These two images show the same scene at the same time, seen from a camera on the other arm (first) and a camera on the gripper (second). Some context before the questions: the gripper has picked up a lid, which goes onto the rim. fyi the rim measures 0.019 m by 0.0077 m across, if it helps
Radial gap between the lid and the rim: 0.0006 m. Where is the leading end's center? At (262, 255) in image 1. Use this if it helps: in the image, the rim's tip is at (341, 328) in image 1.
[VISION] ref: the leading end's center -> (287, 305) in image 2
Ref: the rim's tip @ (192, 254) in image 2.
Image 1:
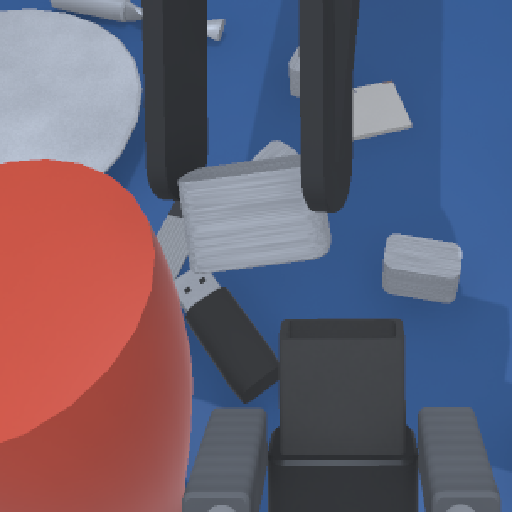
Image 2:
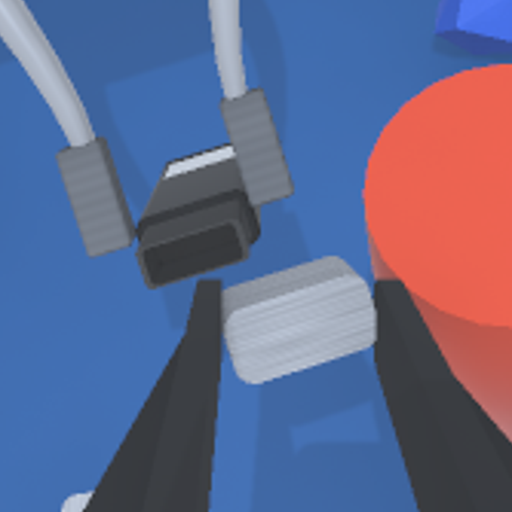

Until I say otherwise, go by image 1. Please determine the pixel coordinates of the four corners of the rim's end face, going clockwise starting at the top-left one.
(282, 319), (401, 318), (405, 339), (277, 339)
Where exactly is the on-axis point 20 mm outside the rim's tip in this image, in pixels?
(340, 198)
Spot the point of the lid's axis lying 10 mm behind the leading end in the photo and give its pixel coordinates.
(254, 196)
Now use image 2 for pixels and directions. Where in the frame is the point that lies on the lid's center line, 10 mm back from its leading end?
(297, 320)
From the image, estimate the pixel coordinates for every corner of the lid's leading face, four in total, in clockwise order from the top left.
(211, 292), (344, 250), (362, 317), (230, 360)
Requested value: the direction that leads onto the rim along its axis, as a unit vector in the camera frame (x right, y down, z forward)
[-0.04, -0.08, 1.00]
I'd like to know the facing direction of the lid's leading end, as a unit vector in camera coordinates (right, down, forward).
[-0.17, -0.04, 0.99]
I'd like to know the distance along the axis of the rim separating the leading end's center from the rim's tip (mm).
8
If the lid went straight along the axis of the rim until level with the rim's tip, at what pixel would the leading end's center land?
(286, 292)
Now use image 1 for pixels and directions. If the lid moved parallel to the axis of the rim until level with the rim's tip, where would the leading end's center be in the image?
(262, 301)
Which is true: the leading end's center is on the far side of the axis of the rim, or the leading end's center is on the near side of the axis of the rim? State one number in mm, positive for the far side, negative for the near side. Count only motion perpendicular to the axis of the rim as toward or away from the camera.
+12
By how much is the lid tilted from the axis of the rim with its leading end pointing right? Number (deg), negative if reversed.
+8
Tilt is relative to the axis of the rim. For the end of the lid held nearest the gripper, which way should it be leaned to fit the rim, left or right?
right
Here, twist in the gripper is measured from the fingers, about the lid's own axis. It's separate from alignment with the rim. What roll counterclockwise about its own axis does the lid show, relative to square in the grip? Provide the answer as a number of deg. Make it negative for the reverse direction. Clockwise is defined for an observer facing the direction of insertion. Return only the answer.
+16
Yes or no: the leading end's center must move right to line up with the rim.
yes
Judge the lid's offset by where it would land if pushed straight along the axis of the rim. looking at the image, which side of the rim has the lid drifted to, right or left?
left
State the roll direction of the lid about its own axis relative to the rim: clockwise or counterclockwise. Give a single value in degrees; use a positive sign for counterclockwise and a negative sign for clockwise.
-2
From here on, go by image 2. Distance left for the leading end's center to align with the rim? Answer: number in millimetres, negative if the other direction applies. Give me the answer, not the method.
+17
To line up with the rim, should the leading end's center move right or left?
left
